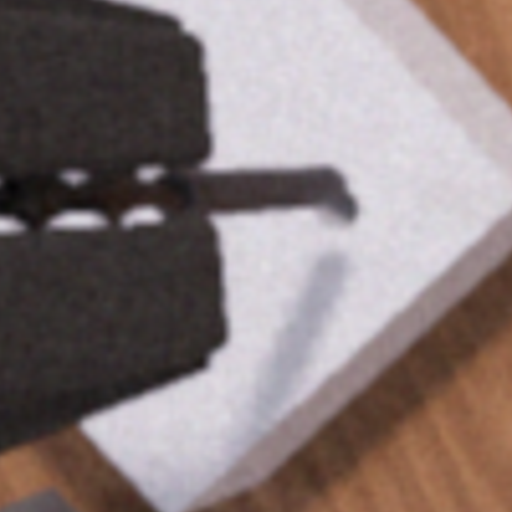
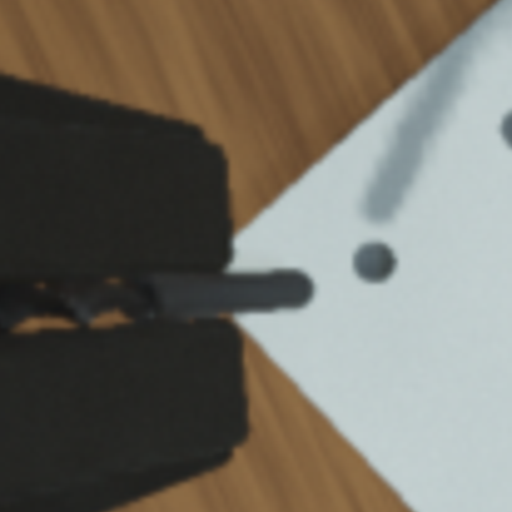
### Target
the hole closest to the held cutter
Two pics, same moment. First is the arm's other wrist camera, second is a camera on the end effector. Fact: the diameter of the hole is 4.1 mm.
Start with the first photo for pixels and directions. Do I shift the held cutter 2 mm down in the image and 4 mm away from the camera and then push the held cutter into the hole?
Yes. It's already straight, so go ahead.
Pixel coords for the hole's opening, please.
(337, 208)
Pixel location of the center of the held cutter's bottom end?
(328, 186)
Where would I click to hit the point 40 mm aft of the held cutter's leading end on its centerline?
(68, 202)
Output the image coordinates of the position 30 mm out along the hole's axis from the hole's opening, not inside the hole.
(160, 233)
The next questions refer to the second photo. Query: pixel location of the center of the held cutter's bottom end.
(296, 289)
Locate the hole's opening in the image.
(374, 262)
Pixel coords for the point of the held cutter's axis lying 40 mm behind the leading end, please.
(33, 305)
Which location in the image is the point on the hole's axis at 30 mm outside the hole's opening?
(233, 258)
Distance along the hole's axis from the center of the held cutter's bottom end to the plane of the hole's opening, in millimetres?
9 mm
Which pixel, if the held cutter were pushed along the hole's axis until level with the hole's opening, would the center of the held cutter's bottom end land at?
(337, 288)
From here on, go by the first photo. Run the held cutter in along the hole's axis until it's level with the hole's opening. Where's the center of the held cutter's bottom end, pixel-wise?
(375, 180)
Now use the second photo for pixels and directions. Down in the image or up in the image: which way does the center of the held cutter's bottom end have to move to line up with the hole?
Up
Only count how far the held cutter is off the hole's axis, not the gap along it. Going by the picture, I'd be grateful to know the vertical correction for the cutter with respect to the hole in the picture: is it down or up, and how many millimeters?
Up, 3 mm
